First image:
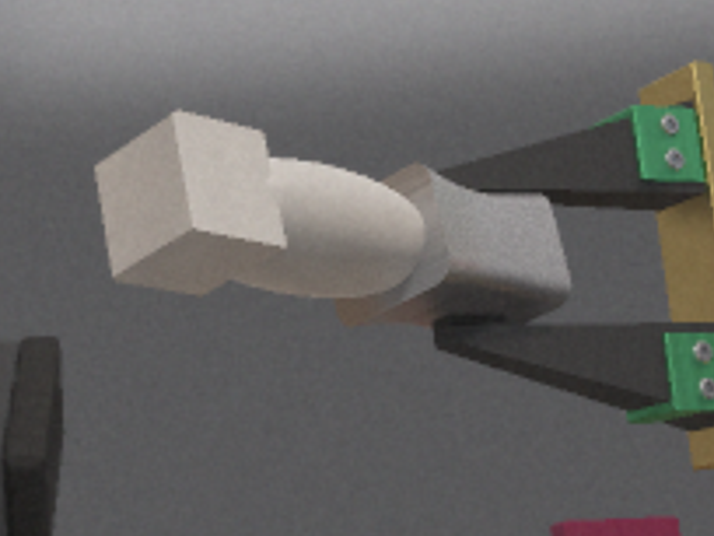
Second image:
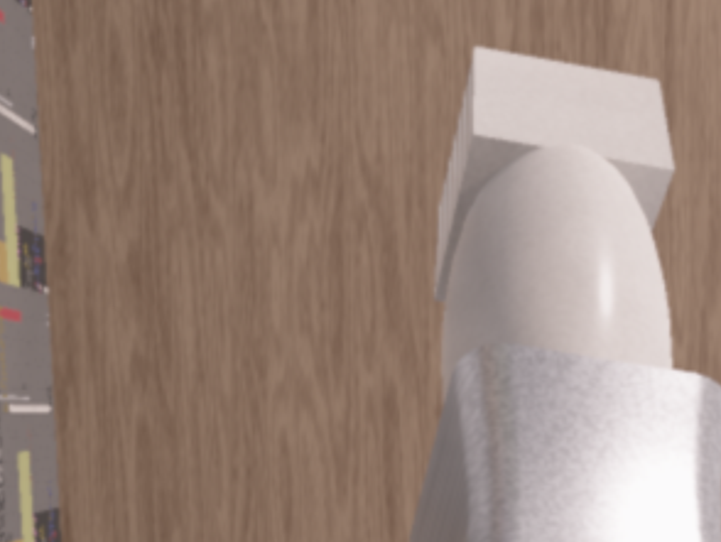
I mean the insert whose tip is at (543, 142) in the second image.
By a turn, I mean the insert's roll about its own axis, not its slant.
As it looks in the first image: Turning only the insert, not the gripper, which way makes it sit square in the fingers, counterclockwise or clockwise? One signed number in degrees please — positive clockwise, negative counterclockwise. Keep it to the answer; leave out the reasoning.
10
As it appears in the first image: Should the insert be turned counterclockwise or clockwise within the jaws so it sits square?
Clockwise
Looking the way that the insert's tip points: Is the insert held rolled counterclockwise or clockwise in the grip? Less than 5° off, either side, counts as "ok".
Clockwise
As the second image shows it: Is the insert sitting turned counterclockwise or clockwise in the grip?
Clockwise
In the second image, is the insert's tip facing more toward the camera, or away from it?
Away
